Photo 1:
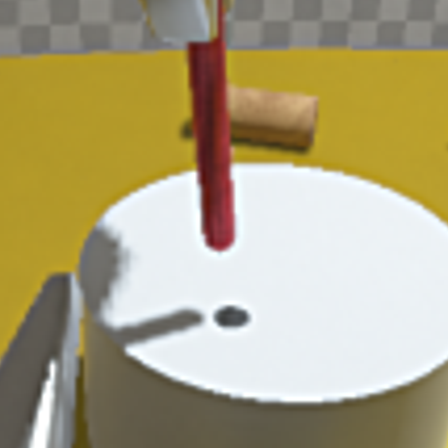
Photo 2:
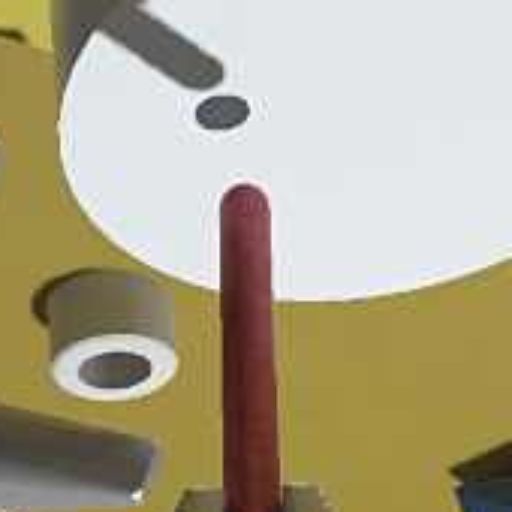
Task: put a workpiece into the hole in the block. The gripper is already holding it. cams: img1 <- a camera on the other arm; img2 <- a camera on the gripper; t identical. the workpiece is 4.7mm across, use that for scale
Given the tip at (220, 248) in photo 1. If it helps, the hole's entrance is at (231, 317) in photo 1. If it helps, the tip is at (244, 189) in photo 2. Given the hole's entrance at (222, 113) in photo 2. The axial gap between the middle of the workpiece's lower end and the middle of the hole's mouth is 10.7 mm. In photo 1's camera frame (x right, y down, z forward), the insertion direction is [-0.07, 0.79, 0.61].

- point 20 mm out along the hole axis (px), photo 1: (237, 196)
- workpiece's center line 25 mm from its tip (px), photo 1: (208, 88)
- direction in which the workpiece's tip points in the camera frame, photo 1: [0.02, 0.75, 0.66]
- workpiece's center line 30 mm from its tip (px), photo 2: (251, 470)
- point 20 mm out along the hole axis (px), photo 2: (245, 289)
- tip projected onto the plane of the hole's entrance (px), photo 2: (231, 96)
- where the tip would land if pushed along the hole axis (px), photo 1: (217, 310)
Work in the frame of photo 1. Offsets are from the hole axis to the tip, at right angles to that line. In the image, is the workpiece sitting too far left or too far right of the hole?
Left
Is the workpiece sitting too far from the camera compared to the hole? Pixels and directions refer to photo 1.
Yes
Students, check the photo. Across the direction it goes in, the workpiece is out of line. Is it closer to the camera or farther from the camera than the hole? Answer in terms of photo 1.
Farther
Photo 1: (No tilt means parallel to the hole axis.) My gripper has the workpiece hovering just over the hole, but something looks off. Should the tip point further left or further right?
Further left.
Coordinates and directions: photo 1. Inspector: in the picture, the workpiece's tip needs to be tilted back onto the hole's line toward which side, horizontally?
Left
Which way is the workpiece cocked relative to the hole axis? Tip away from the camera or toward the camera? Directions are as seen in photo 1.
away
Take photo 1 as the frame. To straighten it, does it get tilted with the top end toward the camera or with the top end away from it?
Top away
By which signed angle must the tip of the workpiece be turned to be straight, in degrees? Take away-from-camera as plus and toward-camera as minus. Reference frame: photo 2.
-5°
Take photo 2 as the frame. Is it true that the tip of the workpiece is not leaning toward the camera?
Yes
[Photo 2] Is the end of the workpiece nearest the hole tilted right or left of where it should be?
right
